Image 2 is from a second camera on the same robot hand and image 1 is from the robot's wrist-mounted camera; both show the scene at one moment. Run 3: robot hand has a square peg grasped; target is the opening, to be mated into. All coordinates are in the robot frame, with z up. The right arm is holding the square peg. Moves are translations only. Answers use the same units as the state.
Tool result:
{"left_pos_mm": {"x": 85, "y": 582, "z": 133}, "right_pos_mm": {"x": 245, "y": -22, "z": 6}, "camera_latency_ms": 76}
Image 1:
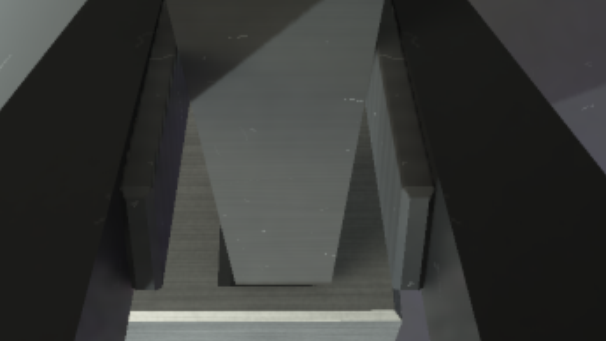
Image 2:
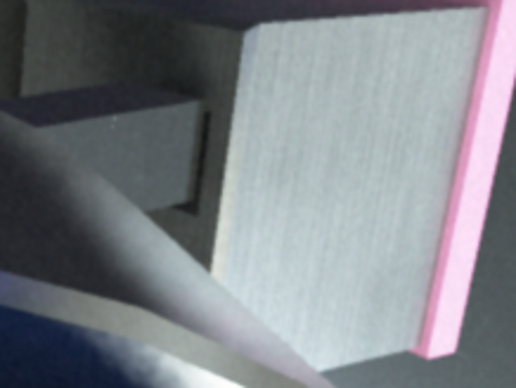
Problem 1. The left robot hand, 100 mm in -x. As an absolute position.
{"x": -15, "y": 582, "z": 133}
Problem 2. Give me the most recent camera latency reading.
76 ms
